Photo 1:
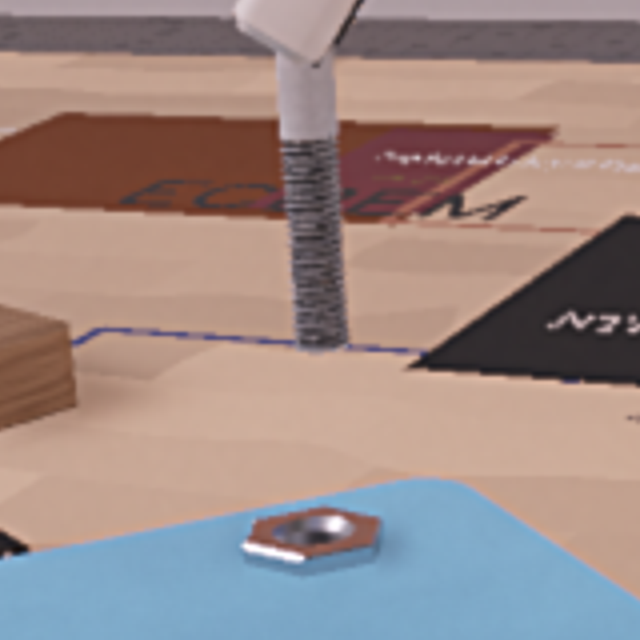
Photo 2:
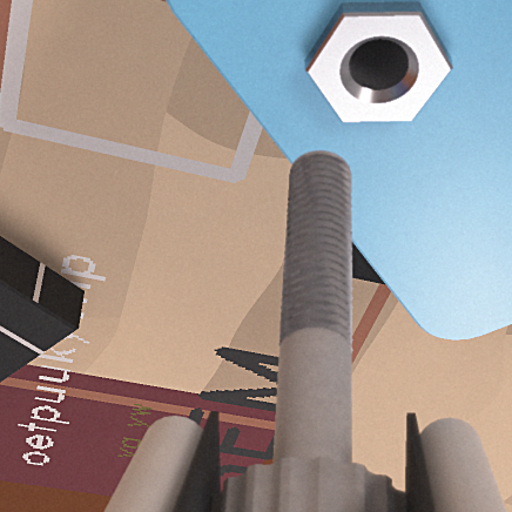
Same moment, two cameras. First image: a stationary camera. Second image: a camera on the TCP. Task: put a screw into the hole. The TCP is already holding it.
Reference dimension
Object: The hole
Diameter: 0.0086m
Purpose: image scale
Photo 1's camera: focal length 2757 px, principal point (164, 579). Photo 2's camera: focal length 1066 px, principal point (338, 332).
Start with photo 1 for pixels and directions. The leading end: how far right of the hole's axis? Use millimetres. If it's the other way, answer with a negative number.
+2.9
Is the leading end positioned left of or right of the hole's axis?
right
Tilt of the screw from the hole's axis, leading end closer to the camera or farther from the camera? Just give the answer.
closer
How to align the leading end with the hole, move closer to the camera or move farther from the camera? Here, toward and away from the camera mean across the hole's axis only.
closer
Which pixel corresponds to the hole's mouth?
(313, 530)
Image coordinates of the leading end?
(321, 346)
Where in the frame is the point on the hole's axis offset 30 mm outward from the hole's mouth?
(298, 321)
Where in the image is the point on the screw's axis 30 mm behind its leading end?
(308, 129)
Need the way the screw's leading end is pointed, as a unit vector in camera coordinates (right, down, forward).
[0.08, 0.95, 0.31]
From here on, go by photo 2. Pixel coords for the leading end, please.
(320, 173)
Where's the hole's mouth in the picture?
(379, 70)
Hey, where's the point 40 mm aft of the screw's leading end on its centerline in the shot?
(313, 433)
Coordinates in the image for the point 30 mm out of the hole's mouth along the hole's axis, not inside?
(396, 214)
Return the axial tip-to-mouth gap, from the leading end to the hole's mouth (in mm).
23.7 mm
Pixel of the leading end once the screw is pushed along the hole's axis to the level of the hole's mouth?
(315, 63)
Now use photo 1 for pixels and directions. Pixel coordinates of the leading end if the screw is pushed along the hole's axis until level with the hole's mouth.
(332, 508)
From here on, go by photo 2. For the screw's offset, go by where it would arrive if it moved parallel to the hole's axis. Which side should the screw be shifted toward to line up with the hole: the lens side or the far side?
the far side
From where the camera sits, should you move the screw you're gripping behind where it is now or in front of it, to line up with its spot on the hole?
Behind
